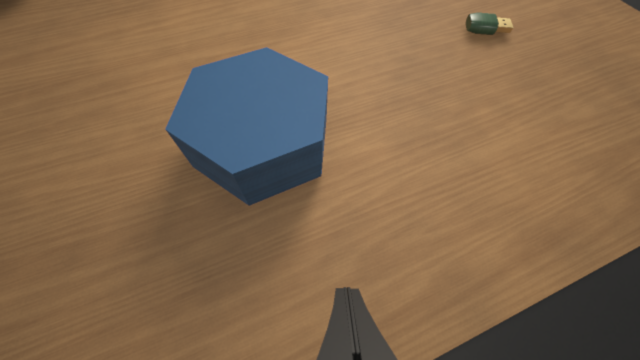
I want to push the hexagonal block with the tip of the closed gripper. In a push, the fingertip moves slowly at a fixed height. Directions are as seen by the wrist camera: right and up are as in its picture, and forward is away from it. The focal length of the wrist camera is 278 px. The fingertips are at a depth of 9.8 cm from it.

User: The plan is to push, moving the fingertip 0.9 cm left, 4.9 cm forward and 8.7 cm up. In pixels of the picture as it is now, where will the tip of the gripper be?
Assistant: [320, 99]

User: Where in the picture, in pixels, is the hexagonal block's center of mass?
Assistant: [258, 123]

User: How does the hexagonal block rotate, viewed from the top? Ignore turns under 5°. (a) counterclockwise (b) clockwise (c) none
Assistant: a

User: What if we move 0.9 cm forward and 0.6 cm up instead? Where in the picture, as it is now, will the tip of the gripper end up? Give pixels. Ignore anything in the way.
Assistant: [343, 279]
